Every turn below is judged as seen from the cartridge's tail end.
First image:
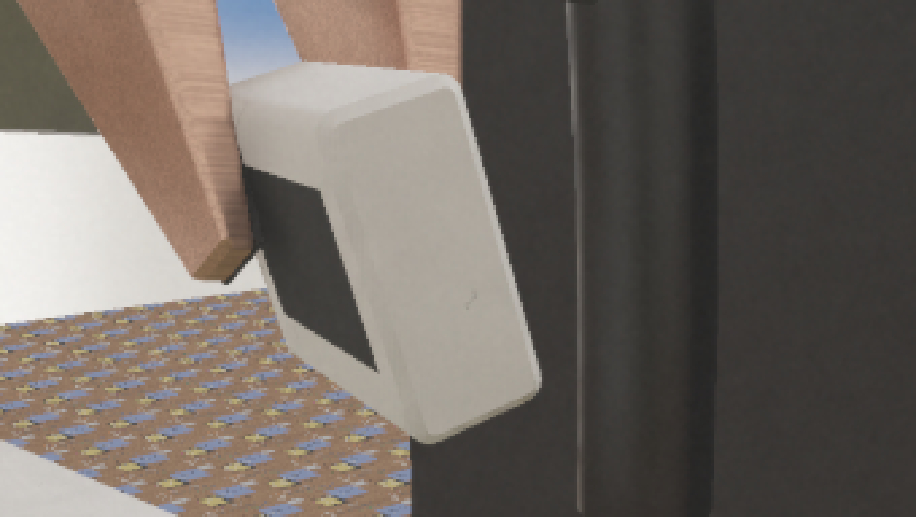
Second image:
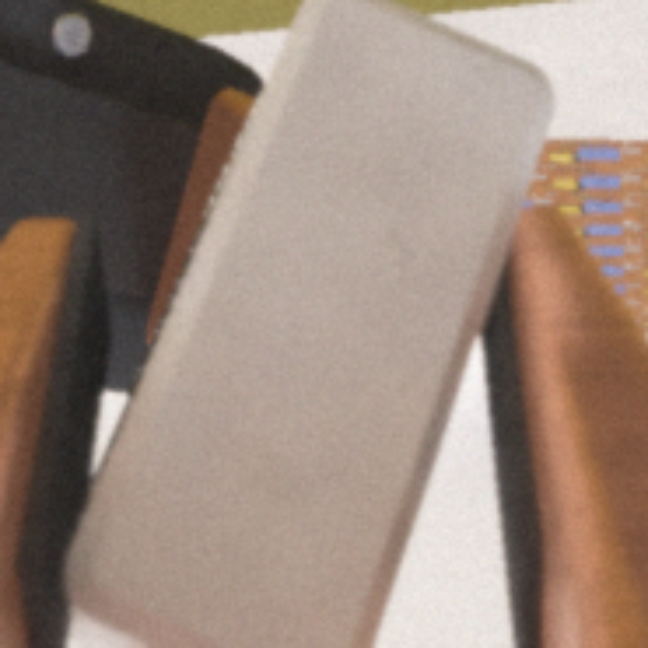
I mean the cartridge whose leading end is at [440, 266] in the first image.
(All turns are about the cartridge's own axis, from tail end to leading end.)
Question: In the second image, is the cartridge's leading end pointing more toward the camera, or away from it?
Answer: away
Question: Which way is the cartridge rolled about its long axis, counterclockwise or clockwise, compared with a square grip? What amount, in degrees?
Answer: clockwise, 23°
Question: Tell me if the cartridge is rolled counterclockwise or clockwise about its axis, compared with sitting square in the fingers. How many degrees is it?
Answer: clockwise, 23°
